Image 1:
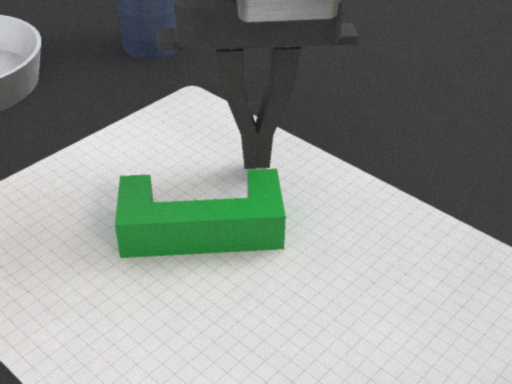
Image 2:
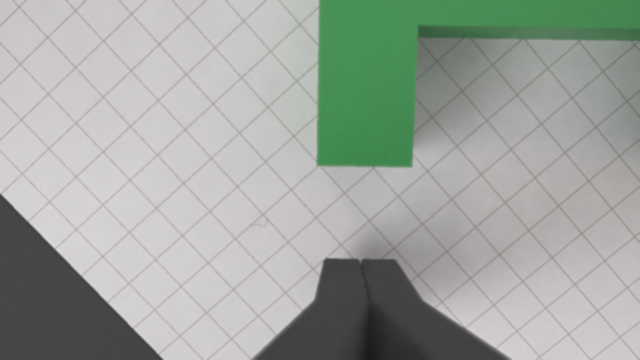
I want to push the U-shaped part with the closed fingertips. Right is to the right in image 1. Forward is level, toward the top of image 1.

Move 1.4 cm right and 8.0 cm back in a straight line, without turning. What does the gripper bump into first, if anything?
The U-shaped part
